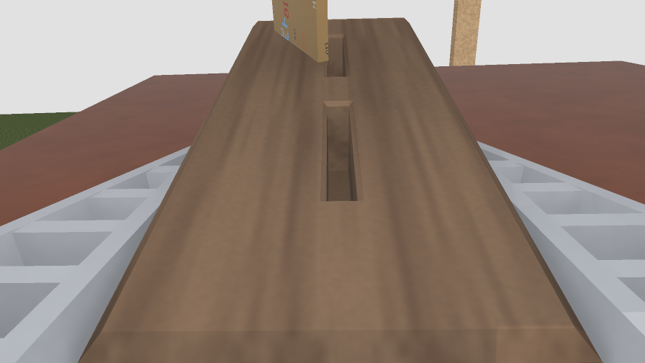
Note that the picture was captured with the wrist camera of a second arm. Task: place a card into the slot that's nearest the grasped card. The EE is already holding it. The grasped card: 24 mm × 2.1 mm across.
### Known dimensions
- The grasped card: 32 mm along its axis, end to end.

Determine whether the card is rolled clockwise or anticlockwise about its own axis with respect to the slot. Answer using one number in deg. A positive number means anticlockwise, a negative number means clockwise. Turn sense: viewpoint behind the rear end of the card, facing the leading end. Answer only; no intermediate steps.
25

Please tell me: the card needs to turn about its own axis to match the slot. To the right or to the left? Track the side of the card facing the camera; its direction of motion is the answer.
Left

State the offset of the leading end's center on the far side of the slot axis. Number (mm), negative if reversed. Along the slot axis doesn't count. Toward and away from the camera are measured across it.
1

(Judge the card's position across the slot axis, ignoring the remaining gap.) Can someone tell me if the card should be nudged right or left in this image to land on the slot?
It should be nudged right.
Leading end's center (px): (298, 44)
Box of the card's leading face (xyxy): [274, 29, 328, 63]
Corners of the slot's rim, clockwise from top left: (327, 35), (342, 34), (346, 75), (327, 75)
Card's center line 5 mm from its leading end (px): (297, 19)
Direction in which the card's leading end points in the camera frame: [0.03, 0.83, 0.56]
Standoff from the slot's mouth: 2 mm
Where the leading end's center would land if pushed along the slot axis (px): (299, 52)
